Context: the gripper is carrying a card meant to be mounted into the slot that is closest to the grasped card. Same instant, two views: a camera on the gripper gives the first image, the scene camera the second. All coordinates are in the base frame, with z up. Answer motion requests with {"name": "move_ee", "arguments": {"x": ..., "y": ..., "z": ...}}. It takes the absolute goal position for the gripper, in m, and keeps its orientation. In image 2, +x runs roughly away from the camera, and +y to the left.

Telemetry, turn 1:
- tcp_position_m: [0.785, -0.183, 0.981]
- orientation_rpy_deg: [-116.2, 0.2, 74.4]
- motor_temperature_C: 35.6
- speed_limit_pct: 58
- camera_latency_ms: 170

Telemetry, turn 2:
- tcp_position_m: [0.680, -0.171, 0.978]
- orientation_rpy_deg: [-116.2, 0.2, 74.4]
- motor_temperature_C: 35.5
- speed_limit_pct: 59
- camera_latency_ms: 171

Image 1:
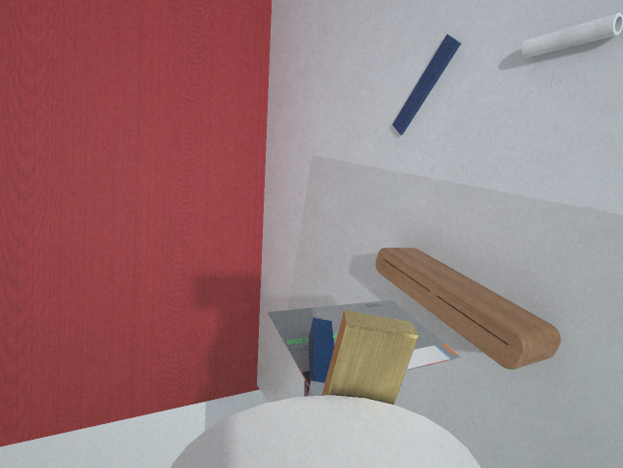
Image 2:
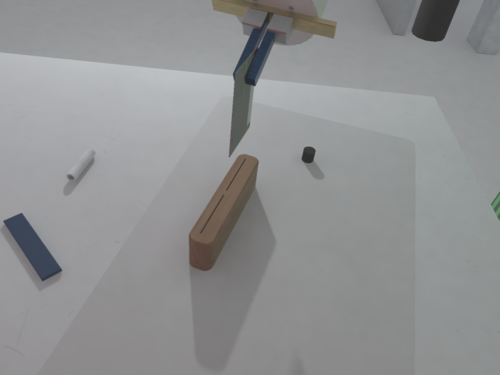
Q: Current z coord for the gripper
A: 0.978
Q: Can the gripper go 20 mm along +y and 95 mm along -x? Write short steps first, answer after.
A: Now at [0.680, -0.171, 0.978]
Move by [-0.095, 0.020, 0.000]
x: 0.680 - 0.095 = 0.585
y: -0.171 + 0.020 = -0.151
z: 0.978 + 0.000 = 0.978
=> {"name": "move_ee", "arguments": {"x": 0.585, "y": -0.151, "z": 0.978}}
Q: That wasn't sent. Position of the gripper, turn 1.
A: [0.785, -0.183, 0.981]
